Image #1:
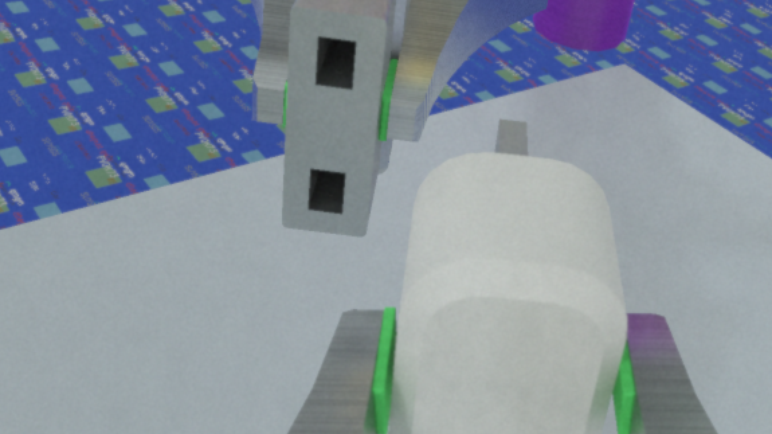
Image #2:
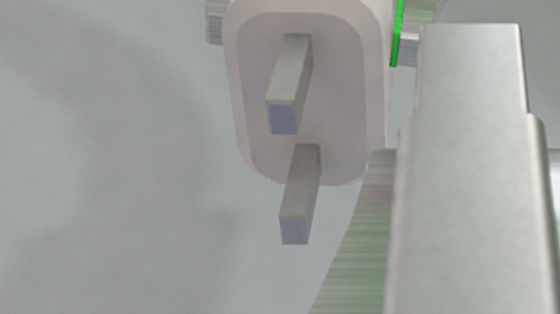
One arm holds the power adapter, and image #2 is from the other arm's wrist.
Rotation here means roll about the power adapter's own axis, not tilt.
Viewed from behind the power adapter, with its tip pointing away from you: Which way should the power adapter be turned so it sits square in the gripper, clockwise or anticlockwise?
anticlockwise

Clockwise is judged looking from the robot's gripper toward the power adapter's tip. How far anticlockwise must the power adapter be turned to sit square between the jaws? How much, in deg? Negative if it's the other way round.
6
